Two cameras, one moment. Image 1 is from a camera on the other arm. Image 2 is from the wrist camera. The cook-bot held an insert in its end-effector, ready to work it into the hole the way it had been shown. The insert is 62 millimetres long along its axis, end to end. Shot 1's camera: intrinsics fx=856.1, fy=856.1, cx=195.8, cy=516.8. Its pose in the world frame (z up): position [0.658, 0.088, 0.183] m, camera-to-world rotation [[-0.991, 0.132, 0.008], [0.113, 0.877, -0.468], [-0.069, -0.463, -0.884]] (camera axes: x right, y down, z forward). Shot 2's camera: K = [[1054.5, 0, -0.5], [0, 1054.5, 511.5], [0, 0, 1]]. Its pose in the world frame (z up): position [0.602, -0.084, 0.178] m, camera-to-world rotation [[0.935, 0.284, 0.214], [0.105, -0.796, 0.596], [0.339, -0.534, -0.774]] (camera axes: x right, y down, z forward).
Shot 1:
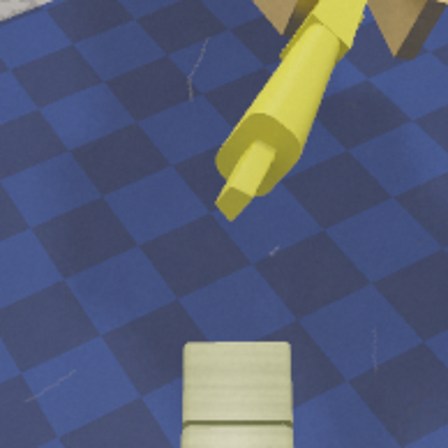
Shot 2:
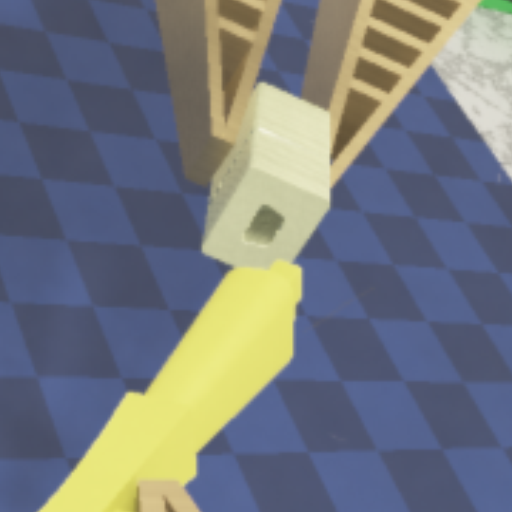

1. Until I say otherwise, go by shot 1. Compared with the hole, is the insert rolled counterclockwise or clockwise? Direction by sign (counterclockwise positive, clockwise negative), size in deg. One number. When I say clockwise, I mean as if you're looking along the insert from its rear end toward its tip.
31.4
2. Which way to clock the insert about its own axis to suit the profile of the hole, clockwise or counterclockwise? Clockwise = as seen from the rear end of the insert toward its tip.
Clockwise
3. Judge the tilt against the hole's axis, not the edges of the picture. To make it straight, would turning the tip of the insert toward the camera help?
No
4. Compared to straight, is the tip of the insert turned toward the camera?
Yes
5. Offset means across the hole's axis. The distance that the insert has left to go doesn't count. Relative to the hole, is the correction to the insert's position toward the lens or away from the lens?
Away from the lens
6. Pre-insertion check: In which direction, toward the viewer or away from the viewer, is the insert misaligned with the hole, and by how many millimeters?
Toward the viewer, 6.3 mm
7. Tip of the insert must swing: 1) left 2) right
2
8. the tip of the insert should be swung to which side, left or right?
right
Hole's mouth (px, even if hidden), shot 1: [236, 378]
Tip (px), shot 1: [232, 202]
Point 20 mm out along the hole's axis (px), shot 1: [235, 240]
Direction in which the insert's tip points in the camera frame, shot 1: [-0.37, 0.81, -0.45]
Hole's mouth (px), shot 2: [264, 227]
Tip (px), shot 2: [288, 281]
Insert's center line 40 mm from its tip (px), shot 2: [114, 491]
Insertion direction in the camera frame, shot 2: [0.21, -0.72, 0.66]
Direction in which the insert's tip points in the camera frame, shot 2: [0.55, -0.59, 0.59]
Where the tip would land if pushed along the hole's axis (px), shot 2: [293, 188]
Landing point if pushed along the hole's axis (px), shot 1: [232, 344]
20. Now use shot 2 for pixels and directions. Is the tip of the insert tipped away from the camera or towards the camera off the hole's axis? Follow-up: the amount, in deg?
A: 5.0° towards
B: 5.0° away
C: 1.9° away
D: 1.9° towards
B
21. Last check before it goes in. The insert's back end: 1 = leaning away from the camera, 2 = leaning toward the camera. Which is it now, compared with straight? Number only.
2
